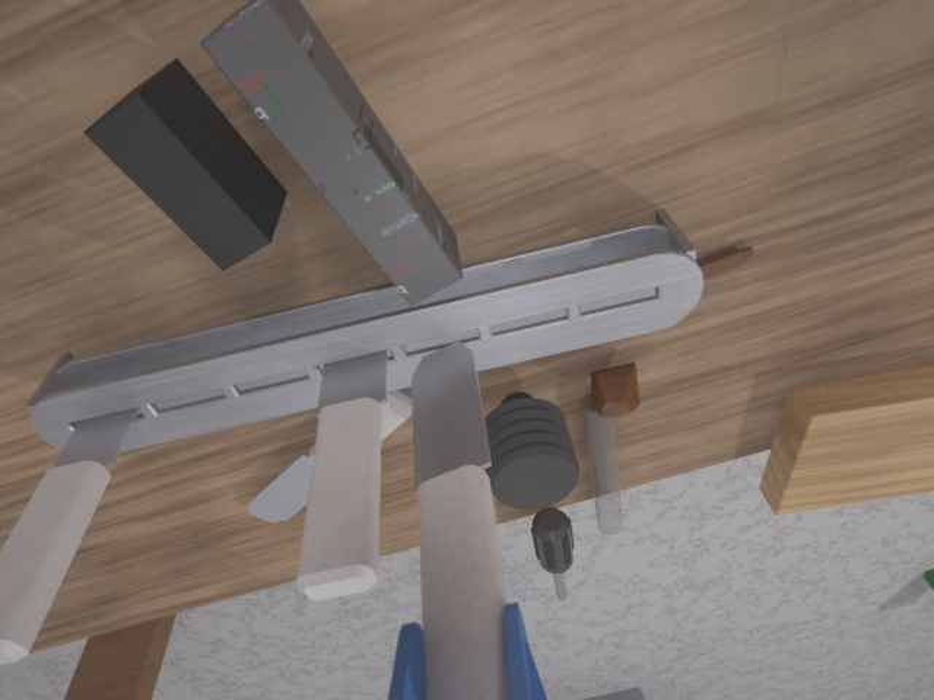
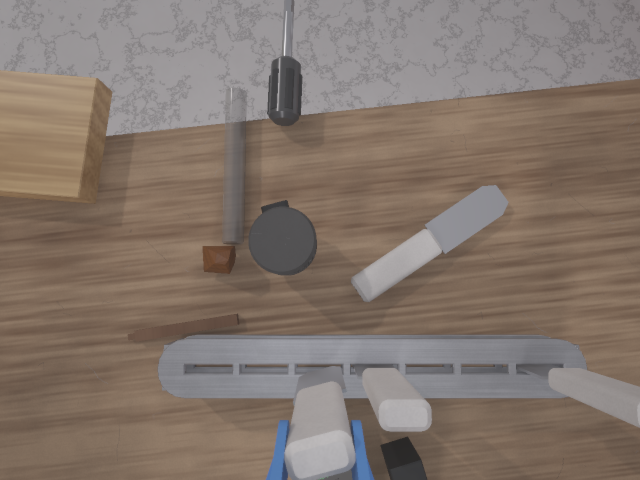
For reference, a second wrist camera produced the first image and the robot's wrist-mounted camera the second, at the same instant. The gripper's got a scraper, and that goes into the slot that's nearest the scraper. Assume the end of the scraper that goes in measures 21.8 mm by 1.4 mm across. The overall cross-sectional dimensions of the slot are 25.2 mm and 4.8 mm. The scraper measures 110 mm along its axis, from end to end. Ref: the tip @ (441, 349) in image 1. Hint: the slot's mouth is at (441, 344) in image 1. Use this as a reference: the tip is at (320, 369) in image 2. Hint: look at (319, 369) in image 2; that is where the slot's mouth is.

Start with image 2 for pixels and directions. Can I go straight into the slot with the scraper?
No. Roll the scraper 14° clockwise, as seen from its tail end. Then slide it straight in.
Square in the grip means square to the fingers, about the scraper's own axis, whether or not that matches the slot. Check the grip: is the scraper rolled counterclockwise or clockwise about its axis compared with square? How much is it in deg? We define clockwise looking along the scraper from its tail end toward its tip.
14° counterclockwise
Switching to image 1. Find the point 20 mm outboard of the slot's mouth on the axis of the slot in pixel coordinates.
(445, 385)
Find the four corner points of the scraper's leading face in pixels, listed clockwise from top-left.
(422, 357), (458, 341), (459, 342), (423, 358)
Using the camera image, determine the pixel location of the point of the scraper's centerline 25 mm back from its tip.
(446, 404)
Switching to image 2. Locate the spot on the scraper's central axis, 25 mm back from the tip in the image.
(320, 381)
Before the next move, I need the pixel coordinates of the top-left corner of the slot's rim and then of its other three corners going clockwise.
(295, 364), (342, 364), (342, 373), (295, 373)
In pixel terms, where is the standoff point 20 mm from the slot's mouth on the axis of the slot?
(319, 377)
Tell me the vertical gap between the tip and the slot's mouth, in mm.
2.6
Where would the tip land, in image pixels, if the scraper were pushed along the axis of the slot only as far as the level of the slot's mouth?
(320, 368)
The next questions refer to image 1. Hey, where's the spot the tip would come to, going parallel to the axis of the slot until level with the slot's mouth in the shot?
(440, 344)
